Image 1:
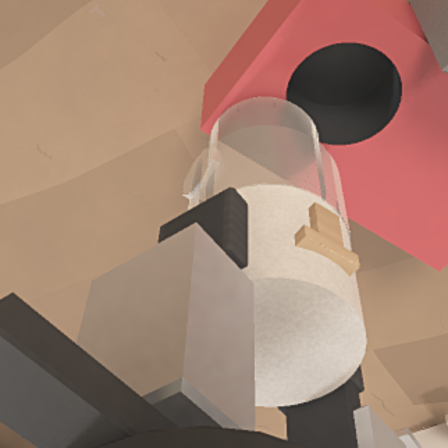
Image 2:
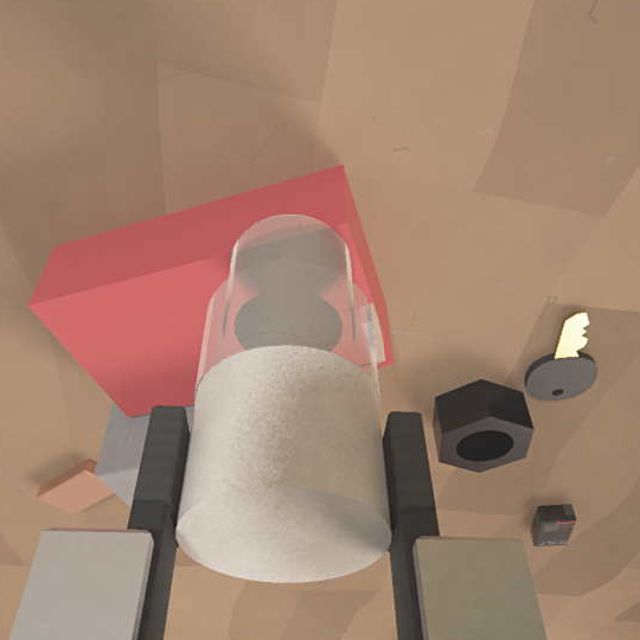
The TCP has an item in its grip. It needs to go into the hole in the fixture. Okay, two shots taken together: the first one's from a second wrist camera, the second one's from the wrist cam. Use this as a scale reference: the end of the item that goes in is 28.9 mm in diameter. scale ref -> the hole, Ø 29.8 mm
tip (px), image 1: (263, 142)
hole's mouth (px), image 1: (343, 96)
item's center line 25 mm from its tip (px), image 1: (266, 197)
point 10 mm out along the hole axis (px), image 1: (348, 116)
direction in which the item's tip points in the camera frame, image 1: [0.00, -0.60, 0.80]
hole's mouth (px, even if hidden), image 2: (288, 329)
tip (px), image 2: (291, 260)
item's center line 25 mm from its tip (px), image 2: (289, 334)
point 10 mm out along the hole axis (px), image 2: (287, 356)
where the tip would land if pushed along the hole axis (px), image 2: (291, 260)
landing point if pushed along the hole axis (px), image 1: (263, 141)

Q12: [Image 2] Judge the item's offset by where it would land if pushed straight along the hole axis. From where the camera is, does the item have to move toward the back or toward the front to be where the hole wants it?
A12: back

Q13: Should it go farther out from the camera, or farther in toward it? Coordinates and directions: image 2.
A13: Farther out from the camera, 24.4 mm.

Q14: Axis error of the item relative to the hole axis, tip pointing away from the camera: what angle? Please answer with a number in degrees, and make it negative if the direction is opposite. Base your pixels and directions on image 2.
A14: 0.0

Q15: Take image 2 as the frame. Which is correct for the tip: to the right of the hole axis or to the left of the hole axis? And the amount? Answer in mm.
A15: 0.3 mm right

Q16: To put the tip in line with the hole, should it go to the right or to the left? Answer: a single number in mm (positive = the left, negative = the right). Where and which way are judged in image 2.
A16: 0.3

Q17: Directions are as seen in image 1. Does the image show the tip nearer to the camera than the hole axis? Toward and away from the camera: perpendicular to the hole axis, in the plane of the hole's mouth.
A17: no

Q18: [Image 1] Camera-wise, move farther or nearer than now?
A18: Nearer

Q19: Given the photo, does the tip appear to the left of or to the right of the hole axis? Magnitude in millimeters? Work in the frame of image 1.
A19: 22.1 mm left
